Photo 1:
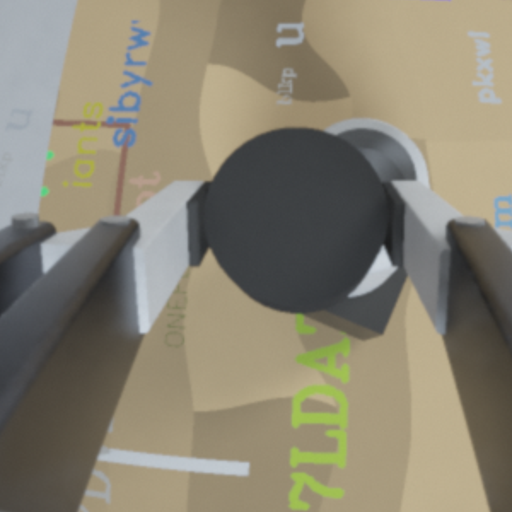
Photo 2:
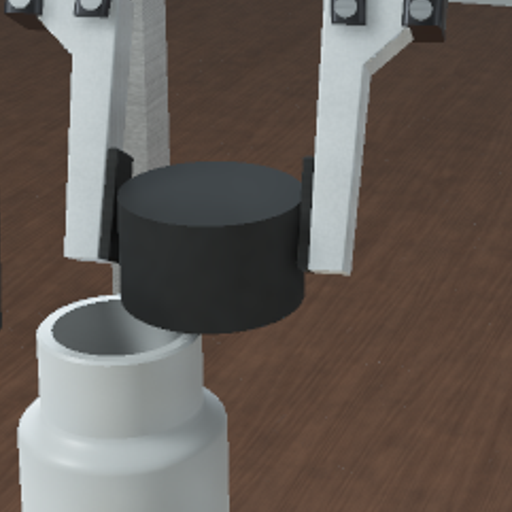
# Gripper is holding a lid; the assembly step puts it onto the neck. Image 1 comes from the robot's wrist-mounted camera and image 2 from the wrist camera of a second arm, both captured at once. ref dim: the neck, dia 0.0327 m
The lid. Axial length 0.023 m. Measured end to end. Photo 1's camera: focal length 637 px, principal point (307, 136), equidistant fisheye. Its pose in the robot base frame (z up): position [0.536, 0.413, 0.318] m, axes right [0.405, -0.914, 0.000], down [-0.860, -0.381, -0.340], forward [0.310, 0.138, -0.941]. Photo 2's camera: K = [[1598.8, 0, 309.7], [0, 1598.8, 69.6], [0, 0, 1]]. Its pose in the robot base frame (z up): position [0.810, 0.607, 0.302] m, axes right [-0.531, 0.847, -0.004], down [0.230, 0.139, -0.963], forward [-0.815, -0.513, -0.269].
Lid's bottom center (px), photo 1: (298, 235)
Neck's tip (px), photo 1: (363, 178)
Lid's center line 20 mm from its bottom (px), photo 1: (296, 216)
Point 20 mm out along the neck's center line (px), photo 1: (371, 153)
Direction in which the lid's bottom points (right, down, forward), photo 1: [0.01, 0.34, 0.94]
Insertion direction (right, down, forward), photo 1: [0.00, 0.34, 0.94]
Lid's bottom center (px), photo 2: (212, 295)
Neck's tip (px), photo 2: (119, 326)
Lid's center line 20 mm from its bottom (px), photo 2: (211, 204)
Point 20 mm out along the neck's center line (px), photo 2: (115, 232)
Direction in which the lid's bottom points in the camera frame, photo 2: [0.00, 0.96, 0.28]
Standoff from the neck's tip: 1.4 mm
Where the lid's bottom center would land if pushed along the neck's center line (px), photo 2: (213, 301)
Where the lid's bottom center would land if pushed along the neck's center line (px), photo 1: (298, 236)

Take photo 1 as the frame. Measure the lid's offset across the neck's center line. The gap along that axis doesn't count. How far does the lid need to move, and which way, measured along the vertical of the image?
14.3 mm toward the top

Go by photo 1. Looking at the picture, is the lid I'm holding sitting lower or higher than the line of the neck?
lower

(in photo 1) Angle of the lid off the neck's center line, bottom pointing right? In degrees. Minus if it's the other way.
0
